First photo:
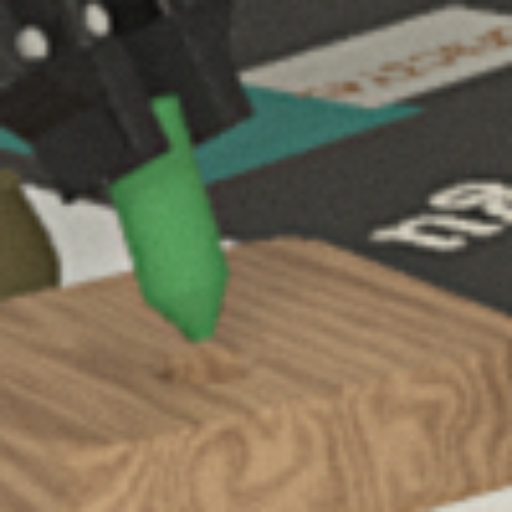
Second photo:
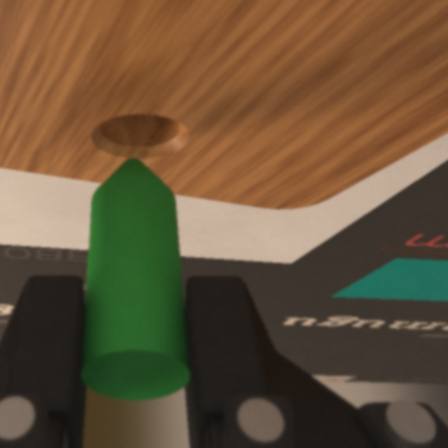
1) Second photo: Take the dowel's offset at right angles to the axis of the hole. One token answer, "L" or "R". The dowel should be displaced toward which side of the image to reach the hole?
R

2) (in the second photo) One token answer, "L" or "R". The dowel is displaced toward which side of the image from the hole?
L

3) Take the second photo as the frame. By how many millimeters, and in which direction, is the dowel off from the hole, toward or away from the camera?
0.9 mm away from the camera

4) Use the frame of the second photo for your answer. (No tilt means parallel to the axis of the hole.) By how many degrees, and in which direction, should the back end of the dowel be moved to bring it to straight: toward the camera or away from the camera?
18°, away from the camera

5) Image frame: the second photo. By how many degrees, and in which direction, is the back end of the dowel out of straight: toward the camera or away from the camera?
18°, toward the camera

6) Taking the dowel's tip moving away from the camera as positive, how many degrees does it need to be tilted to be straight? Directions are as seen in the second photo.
-18°
